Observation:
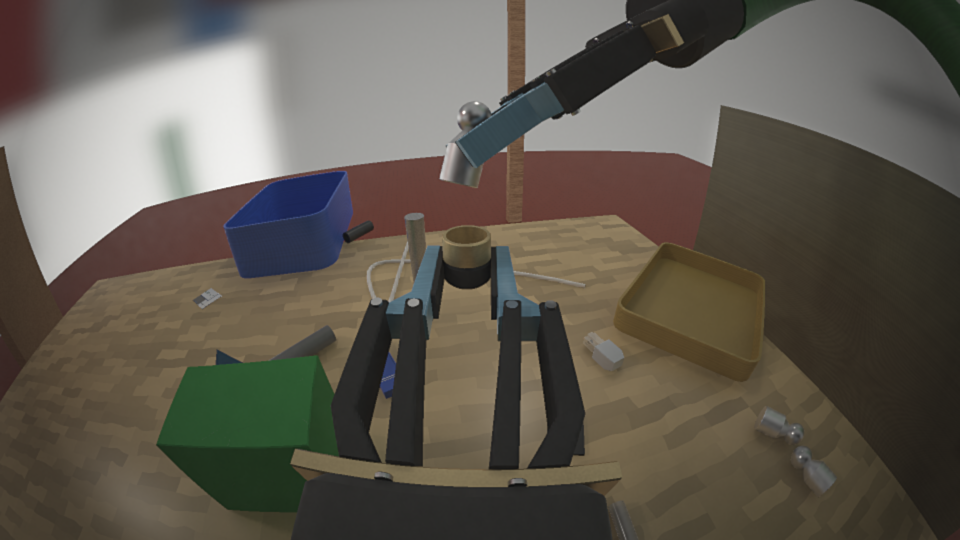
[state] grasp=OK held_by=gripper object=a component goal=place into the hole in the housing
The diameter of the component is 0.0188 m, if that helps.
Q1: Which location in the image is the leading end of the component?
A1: (458, 184)
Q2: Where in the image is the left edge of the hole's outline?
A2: (445, 235)
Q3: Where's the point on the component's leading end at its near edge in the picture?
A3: (459, 184)
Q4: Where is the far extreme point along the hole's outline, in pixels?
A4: (466, 226)
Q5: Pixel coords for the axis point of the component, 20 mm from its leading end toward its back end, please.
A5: (468, 143)
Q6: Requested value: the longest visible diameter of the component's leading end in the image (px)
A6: 37
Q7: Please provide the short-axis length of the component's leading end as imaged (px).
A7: 0
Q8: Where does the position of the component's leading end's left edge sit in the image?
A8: (440, 180)
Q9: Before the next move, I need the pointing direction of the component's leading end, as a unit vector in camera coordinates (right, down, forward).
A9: [-0.23, 0.95, 0.20]
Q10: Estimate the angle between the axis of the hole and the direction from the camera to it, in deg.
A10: 65
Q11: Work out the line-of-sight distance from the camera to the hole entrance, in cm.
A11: 16.1 cm
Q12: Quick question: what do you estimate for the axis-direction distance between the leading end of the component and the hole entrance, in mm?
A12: 20.1
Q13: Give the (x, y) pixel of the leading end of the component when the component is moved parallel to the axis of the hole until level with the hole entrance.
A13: (459, 222)
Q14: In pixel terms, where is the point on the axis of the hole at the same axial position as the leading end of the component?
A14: (465, 193)
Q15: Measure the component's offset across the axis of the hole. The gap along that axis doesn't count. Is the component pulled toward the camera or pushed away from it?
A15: pushed
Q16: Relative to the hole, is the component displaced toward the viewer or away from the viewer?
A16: Away from the viewer
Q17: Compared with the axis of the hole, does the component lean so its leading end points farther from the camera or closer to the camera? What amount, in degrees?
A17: 16° closer
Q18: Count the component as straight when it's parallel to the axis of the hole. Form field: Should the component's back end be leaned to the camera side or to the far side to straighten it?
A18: The back end should be leaned 16° to the camera side.
